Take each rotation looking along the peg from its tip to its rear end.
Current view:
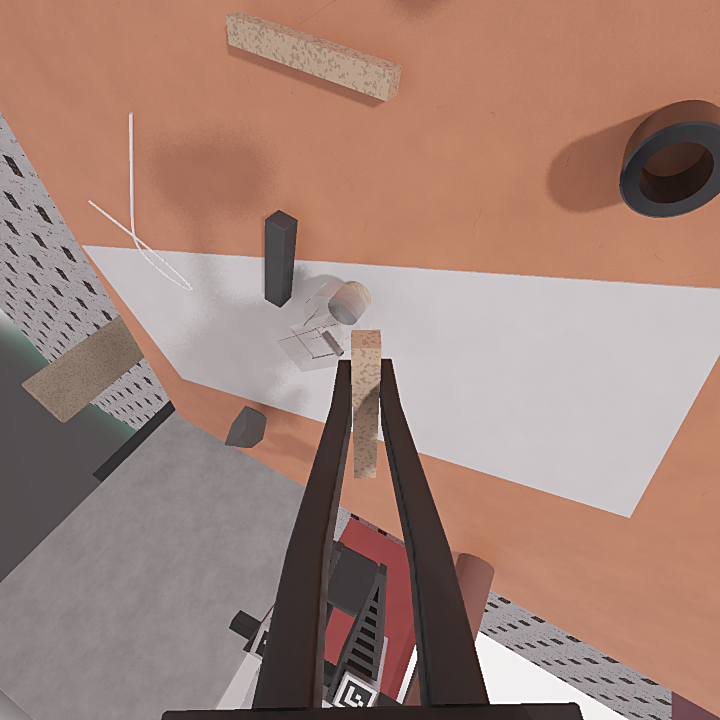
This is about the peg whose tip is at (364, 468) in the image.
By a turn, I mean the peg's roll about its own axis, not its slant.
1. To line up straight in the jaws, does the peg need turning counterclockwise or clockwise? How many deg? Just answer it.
0°
